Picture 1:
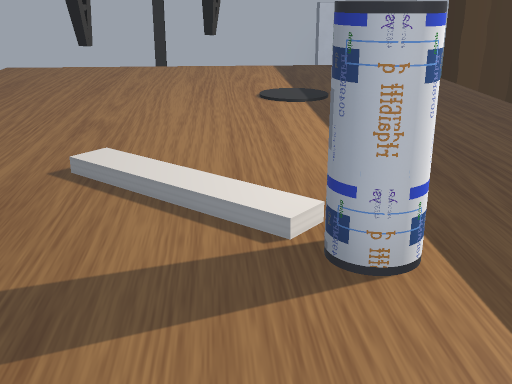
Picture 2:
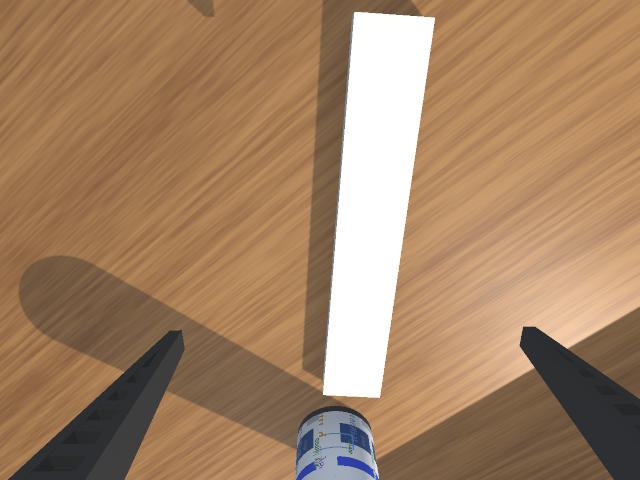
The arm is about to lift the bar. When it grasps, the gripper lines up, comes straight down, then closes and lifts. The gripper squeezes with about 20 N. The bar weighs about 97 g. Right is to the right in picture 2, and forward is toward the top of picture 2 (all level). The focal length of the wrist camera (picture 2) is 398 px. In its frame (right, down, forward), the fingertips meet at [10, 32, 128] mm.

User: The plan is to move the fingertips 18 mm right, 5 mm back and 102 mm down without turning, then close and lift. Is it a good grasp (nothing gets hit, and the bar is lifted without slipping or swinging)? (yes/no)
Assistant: yes

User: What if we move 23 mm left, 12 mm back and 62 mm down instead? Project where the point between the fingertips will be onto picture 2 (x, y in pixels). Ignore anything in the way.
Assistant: [294, 284]

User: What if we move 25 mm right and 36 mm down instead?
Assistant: [407, 286]

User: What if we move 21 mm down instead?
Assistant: [347, 304]

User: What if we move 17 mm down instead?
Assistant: [348, 310]

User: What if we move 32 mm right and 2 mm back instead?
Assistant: [451, 342]

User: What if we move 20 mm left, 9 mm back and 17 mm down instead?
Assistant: [294, 332]

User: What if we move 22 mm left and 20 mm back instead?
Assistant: [285, 387]
